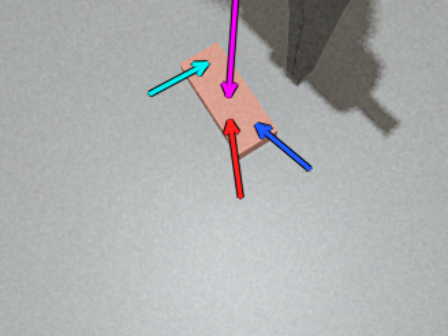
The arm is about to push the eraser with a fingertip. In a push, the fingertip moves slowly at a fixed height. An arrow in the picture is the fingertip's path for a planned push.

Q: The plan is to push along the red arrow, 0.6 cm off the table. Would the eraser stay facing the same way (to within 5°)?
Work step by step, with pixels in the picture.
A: The push goes from [240, 196] to [230, 121].
In the picture, it goes mostly up.
The center of mass is at [228, 100].
The push's line passes through the center of mass.
Pushing up, through the center of mass, slides it with almost no turn.
Answer: Yes
